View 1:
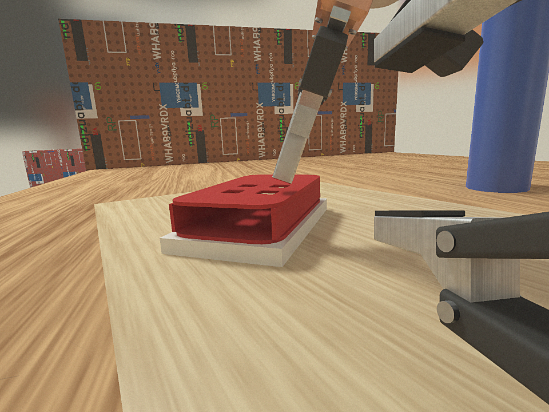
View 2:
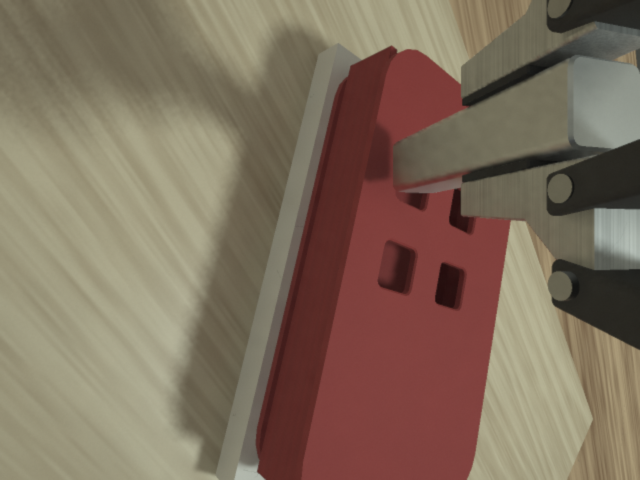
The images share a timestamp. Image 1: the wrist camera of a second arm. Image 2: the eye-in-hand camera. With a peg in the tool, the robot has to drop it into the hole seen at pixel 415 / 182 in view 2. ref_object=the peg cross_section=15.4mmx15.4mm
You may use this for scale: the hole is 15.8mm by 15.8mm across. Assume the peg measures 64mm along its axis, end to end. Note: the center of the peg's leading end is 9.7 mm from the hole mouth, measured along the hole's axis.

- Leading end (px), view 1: [282, 179]
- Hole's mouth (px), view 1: [267, 192]
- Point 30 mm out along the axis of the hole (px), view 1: [266, 153]
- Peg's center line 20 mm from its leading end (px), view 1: [290, 154]
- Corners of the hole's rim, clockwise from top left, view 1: [254, 193], [262, 190], [280, 190], [273, 194]
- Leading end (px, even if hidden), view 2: [414, 167]
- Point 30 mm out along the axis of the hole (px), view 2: [496, 172]
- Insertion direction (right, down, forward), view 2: [-0.60, 0.00, 0.80]
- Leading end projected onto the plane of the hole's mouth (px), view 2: [391, 171]
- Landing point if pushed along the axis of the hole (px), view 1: [282, 192]

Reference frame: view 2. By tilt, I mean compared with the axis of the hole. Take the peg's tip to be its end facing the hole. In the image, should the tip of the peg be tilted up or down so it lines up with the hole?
up

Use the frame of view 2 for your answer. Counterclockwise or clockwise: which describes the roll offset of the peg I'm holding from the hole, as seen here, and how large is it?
Counterclockwise, 15.7°.

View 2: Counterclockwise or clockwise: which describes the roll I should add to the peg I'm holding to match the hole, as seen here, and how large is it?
Clockwise, 15.7°.

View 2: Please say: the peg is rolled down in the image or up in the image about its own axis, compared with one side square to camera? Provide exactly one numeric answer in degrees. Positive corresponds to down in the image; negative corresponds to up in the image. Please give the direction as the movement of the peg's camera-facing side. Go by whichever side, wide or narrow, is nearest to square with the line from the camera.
-18.9

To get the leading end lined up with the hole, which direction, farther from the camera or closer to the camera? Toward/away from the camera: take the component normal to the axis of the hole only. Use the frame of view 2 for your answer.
Farther

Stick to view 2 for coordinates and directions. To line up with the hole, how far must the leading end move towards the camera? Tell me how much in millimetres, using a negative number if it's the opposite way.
-11

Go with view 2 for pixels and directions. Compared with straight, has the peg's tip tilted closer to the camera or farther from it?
Farther from the camera.

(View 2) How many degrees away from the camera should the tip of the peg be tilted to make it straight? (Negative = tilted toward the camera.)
-20.1°

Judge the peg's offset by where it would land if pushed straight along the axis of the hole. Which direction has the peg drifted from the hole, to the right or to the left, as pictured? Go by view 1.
It has drifted to the right.

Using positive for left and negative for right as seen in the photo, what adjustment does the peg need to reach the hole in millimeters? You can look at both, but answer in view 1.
+11 mm
